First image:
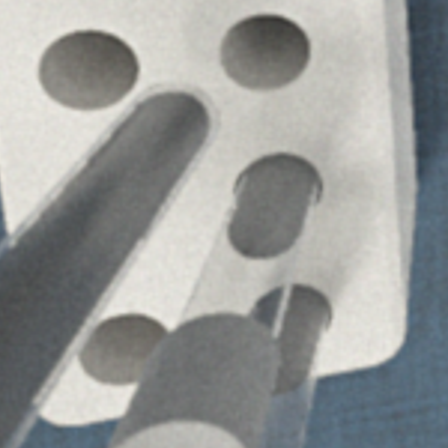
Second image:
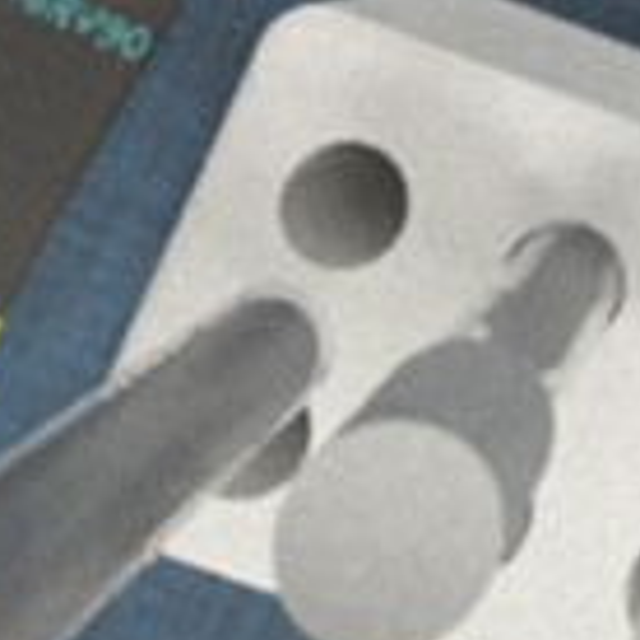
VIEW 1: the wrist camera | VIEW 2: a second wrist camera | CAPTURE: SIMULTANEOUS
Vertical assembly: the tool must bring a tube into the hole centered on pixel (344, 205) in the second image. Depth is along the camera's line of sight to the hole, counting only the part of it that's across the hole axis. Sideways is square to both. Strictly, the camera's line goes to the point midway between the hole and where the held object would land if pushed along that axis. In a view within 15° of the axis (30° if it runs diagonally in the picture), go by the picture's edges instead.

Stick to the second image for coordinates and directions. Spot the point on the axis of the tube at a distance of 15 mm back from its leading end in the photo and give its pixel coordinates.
(161, 438)
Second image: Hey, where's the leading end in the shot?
(273, 344)
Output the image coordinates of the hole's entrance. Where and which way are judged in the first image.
(265, 52)
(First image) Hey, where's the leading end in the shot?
(175, 118)
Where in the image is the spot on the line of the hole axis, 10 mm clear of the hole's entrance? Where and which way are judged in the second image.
(294, 237)
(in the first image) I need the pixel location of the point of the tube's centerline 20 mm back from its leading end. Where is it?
(91, 228)
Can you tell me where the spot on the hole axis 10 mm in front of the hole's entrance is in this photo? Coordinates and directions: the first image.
(246, 88)
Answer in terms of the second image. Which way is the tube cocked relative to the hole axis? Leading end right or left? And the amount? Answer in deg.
1 degree right
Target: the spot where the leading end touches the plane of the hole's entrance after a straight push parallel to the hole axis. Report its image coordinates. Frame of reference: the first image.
(204, 74)
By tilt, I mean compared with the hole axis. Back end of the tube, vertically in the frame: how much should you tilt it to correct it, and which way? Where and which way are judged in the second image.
2°, up
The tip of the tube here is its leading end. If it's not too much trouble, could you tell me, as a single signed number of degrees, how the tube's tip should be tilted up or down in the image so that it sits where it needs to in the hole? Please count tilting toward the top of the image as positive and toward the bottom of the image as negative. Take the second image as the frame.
-2°
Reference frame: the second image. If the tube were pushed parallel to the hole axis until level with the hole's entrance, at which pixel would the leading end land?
(332, 297)
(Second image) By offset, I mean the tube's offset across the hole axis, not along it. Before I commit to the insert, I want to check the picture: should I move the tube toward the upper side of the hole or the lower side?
Move it toward the upper side in the picture.
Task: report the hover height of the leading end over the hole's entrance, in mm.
11.1
